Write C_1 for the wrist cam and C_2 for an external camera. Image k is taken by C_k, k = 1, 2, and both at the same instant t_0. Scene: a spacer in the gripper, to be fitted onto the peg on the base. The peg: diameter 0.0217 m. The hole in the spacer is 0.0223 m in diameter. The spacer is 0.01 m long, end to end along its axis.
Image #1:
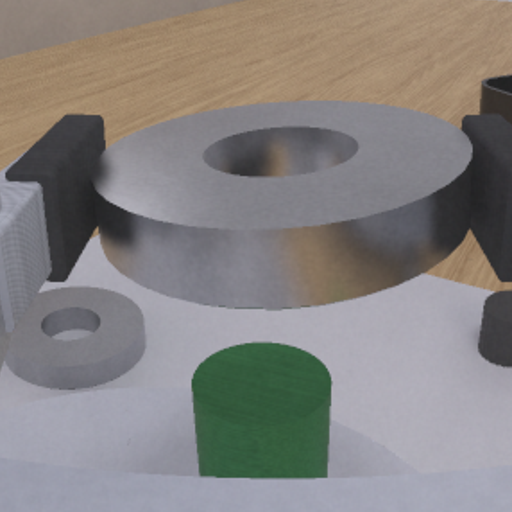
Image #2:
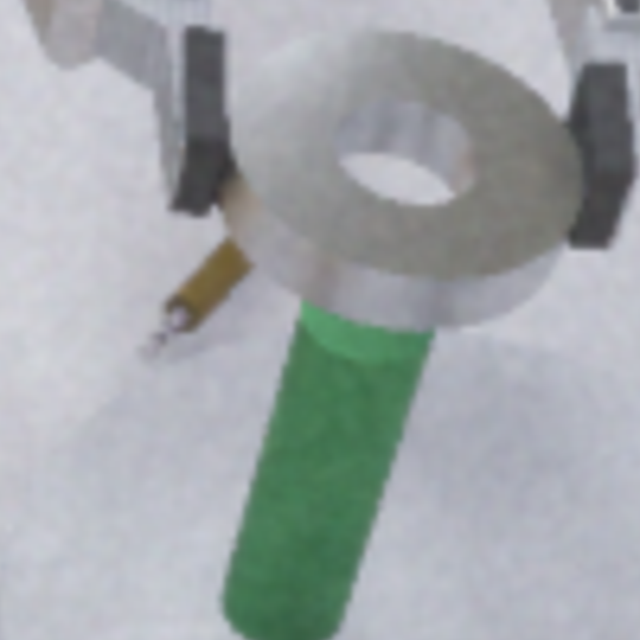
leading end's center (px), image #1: [285, 215]
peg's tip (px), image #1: [261, 381]
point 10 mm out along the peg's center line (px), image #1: [260, 329]
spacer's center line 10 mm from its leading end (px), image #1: [280, 150]
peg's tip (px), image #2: [369, 315]
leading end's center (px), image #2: [386, 204]
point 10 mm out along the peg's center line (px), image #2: [383, 265]
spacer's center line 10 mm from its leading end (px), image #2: [406, 152]
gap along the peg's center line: 26 mm
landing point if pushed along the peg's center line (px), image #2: [347, 338]
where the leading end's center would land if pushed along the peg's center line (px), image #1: [284, 359]
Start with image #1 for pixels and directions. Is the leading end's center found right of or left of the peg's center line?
right
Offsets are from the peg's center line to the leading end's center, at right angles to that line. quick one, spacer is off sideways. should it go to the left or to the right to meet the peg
to the left
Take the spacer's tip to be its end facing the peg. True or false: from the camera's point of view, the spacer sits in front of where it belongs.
False
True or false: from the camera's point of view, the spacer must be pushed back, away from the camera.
False
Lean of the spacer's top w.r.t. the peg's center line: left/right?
left
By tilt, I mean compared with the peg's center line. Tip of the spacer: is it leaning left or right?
Right.
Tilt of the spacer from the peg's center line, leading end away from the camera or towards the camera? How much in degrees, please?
1.4° towards
